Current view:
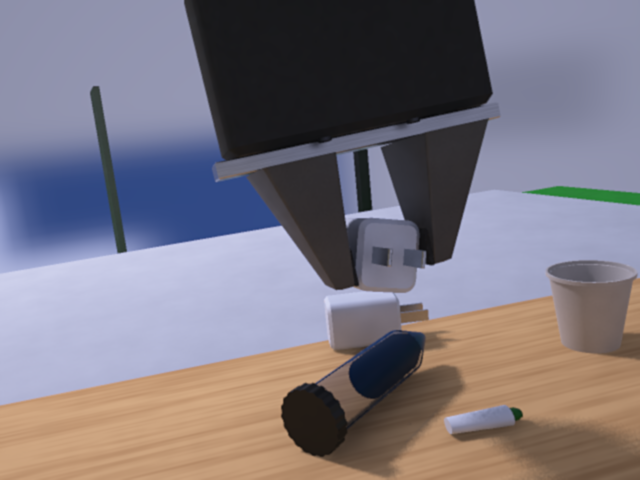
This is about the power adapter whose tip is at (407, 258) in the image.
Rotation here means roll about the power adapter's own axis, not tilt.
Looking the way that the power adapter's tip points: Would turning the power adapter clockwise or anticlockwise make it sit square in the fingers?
clockwise
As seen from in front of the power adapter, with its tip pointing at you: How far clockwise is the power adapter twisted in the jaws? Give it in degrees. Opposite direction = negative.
17.8
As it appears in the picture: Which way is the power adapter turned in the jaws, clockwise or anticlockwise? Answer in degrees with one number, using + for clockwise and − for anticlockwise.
17.8
